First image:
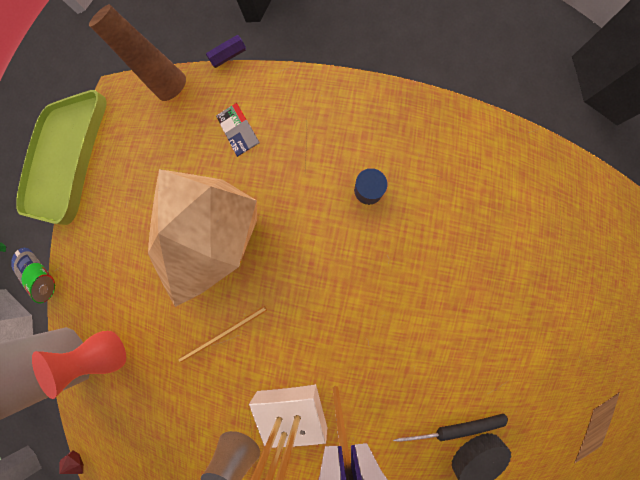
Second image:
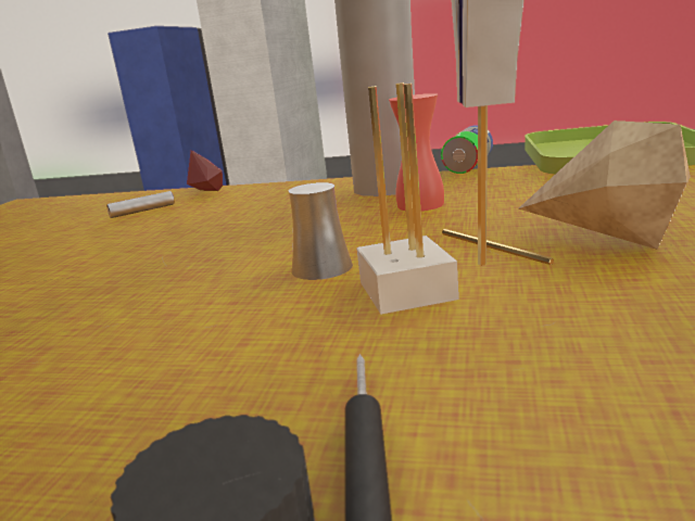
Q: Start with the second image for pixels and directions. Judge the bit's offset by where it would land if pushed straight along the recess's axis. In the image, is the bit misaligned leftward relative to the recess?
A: No
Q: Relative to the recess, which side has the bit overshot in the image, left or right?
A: Right
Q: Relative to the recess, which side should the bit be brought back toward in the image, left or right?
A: Left
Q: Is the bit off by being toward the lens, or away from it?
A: Toward the lens, 15.9 mm.
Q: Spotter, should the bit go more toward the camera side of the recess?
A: No
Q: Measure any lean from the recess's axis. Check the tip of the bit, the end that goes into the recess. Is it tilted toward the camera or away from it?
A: Away from it
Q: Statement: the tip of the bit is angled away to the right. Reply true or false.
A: false
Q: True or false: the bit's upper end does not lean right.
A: false
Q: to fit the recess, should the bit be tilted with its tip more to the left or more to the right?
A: right
